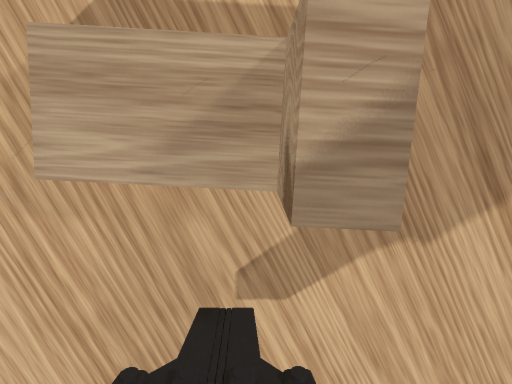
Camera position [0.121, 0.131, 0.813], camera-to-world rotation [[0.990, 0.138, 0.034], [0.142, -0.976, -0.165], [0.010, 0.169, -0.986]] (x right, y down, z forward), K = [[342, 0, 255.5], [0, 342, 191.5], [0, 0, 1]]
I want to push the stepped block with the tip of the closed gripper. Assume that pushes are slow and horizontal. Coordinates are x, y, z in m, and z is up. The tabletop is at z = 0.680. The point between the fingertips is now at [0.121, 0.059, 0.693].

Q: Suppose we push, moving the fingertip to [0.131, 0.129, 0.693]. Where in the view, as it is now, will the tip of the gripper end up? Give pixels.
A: [280, 144]

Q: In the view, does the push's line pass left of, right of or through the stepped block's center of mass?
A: Right of it

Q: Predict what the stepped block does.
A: It slides, and turns counterclockwise by about 20° (seen from above).

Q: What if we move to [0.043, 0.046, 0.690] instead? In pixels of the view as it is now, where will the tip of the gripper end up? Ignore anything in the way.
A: [24, 325]
